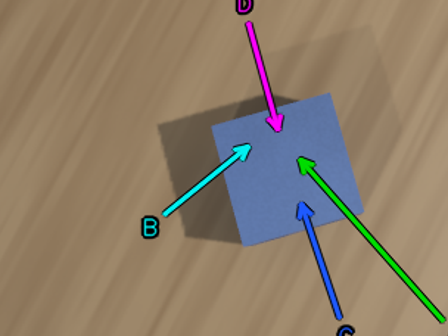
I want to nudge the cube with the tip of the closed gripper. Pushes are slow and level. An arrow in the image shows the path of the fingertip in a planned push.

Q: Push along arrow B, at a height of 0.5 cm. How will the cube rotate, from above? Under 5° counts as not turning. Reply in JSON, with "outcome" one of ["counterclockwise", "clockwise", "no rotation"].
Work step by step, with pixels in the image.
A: The push goes from [165, 213] to [247, 146].
In the image, it goes mostly right.
The center of mass is at [290, 172].
The push's line passes above the center of mass.
Pushing right, above the center of mass, turns it clockwise.
Answer: {"outcome": "clockwise"}
